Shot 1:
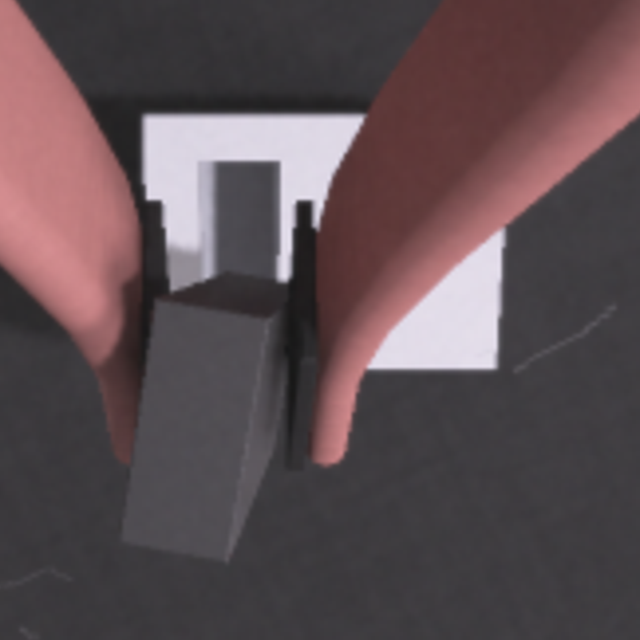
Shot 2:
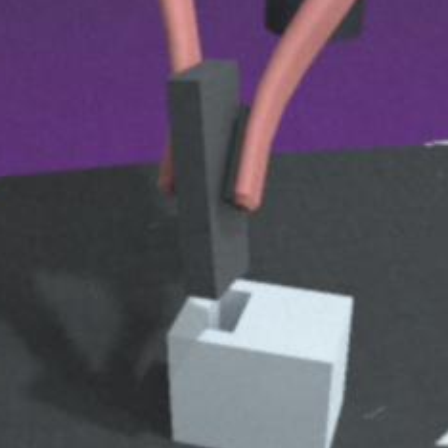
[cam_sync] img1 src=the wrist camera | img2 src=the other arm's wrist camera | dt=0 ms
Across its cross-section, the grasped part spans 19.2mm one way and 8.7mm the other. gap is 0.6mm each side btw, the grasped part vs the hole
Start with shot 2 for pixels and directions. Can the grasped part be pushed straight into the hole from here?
No. Swing the grasped part's back end 4° right and 5° to the near side, pivoting on its tip. Roll it 9° counterclockwise, as seen from its back end. Shift the grasped part 2 mm right and 12 mm to the far side. Then guide it straight in.

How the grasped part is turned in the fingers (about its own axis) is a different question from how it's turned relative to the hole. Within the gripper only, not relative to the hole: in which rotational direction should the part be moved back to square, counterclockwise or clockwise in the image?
Counterclockwise

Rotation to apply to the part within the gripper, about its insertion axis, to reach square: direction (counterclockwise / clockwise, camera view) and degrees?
counterclockwise, 9°

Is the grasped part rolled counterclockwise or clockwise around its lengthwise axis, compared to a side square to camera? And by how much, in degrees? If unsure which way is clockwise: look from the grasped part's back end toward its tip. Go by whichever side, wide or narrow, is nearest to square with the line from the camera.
Clockwise, 28°
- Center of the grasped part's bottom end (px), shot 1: (251, 360)
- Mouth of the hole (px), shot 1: (239, 245)
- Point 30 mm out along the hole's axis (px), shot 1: (241, 270)
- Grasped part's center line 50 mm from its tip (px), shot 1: (199, 423)
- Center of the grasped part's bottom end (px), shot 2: (218, 282)
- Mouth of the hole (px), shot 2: (226, 309)
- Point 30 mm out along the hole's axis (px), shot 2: (226, 213)
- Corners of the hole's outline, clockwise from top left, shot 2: (219, 287), (252, 292), (233, 333), (197, 327)
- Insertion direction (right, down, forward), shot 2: [-0.07, 0.82, 0.57]
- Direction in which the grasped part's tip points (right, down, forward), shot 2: [0.01, 0.87, 0.50]
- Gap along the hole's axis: 16 mm
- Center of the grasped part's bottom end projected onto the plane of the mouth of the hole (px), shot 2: (218, 334)
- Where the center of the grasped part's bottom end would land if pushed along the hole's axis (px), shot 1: (249, 338)

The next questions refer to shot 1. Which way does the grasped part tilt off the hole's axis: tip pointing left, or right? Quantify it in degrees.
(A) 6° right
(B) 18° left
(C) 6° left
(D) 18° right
A

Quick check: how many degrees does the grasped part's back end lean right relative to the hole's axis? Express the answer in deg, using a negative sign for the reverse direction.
-6
